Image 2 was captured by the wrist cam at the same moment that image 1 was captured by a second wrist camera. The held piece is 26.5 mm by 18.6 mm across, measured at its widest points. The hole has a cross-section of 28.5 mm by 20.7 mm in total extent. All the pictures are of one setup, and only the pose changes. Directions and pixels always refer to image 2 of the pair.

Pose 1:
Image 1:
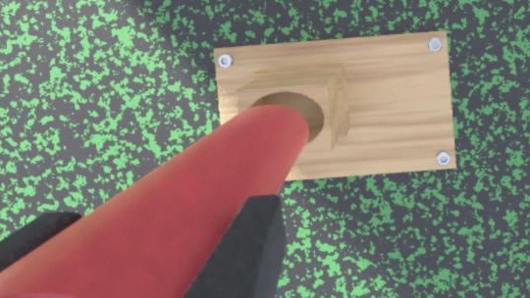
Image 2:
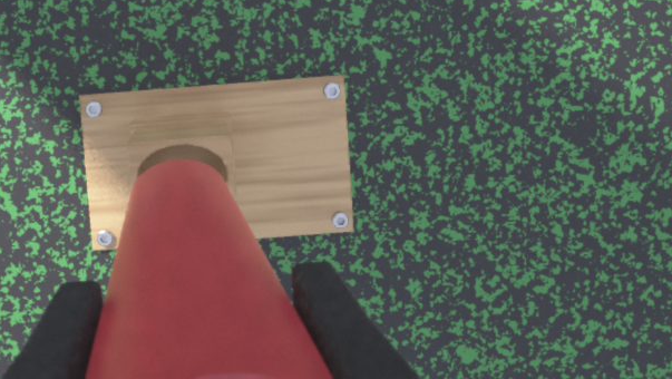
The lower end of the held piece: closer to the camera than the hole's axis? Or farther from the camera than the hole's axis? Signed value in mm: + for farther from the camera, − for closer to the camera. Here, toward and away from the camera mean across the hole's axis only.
-0.7

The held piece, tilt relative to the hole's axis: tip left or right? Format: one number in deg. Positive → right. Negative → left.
-4

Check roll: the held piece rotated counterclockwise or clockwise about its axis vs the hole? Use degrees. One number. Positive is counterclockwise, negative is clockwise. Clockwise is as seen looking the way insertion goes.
0
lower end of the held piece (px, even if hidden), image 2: (178, 192)
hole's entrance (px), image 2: (181, 177)

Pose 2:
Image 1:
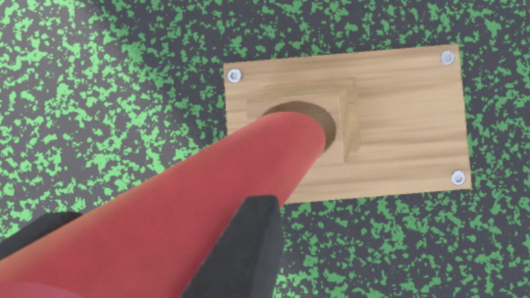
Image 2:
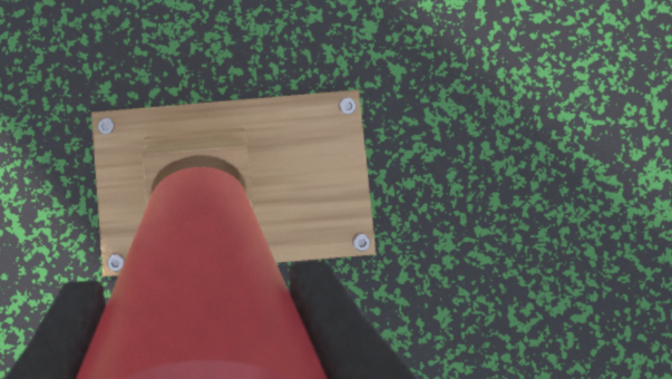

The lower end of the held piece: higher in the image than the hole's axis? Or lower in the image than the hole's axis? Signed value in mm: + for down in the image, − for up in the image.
0.0

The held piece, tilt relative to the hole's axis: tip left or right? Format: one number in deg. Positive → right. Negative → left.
0

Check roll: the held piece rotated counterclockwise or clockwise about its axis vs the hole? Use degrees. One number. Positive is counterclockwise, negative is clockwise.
0
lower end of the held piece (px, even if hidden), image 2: (198, 200)
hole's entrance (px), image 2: (198, 190)

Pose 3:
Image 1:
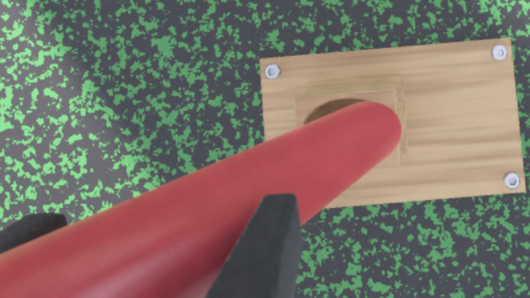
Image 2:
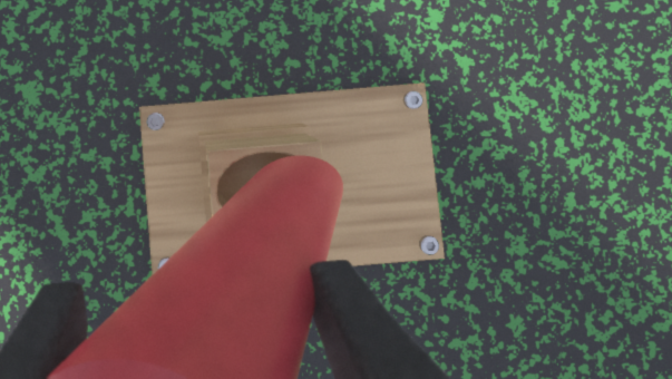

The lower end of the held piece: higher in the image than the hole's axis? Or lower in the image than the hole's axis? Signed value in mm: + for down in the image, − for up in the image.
-0.9

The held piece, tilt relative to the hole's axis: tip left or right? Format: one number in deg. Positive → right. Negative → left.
22

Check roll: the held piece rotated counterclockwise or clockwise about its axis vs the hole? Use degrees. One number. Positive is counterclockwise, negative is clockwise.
18
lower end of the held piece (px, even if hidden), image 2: (293, 191)
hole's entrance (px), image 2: (268, 189)

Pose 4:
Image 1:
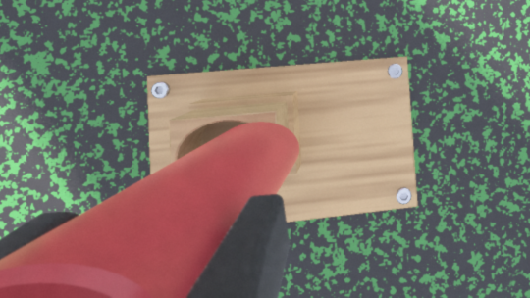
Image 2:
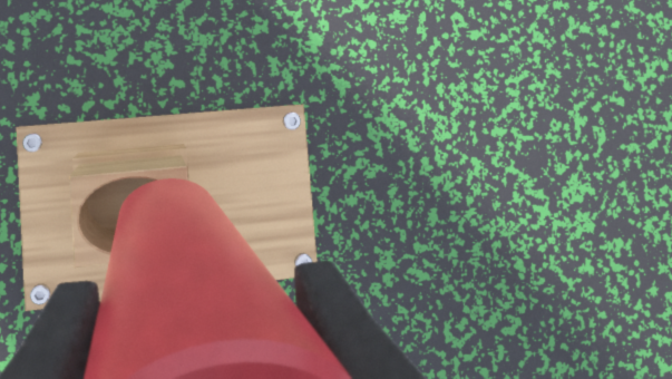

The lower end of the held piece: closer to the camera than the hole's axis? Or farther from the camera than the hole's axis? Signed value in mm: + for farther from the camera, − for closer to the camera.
-0.4

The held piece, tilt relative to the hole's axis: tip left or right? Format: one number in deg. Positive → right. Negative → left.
0

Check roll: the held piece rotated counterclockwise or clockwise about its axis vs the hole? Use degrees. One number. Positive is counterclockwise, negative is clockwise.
1
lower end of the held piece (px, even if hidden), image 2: (167, 212)
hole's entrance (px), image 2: (131, 216)

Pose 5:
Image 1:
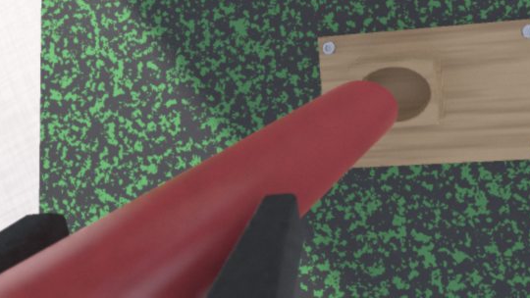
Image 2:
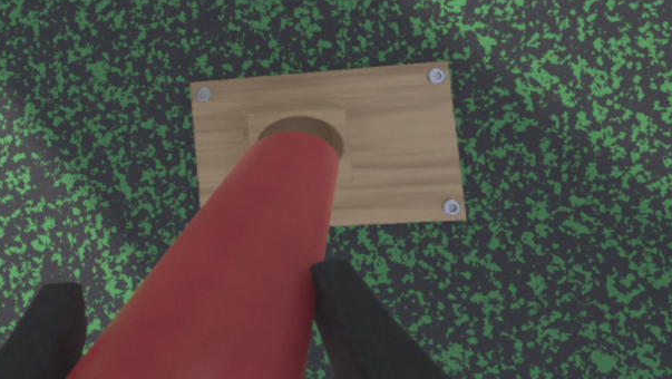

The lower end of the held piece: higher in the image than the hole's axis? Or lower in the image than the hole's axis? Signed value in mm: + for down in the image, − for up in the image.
0.4

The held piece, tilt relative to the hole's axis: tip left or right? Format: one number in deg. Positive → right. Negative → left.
14

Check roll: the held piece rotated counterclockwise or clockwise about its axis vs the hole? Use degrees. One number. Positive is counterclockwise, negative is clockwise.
11
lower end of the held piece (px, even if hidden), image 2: (288, 164)
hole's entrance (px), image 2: (298, 147)

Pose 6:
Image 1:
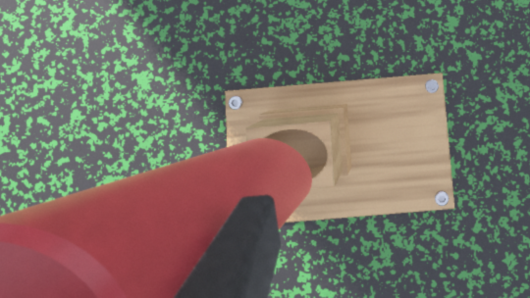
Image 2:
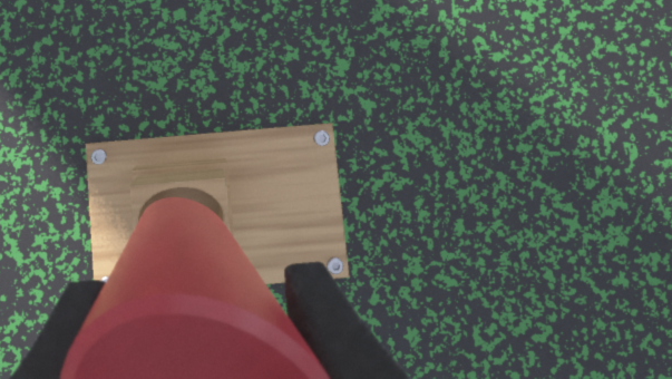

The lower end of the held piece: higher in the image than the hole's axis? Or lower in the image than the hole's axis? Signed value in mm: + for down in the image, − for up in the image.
-2.8

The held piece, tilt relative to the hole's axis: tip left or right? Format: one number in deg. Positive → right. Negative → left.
-3

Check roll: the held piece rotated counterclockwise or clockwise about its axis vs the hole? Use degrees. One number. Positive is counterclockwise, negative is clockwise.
-30
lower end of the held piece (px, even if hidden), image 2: (186, 235)
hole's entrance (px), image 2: (180, 219)
